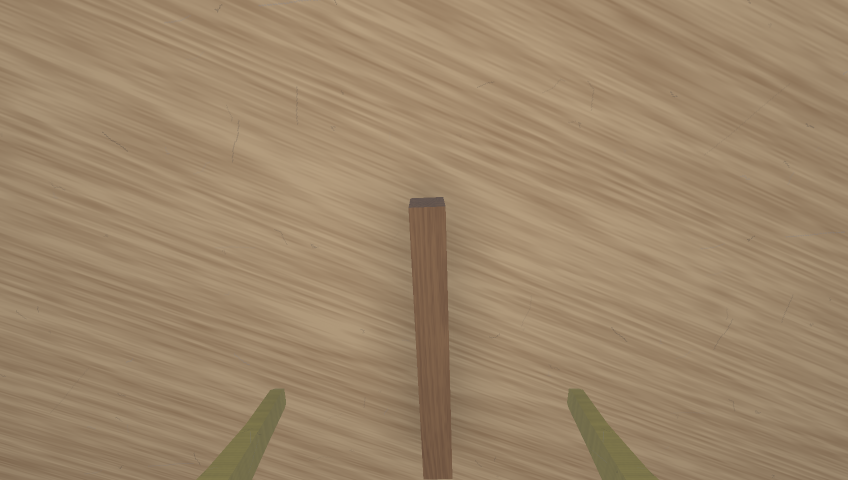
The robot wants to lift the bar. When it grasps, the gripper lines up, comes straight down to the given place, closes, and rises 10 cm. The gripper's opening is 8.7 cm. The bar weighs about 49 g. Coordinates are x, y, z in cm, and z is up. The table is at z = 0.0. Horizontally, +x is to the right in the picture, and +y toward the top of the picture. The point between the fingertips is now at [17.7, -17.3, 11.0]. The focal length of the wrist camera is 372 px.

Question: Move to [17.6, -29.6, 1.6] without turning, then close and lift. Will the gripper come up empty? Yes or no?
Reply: No

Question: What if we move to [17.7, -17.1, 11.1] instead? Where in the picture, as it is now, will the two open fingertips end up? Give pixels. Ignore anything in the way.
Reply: [283, 393] and [569, 393]

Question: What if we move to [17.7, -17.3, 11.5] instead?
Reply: [279, 407] and [573, 407]

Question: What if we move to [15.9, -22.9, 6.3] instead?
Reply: [297, 425] and [481, 425]
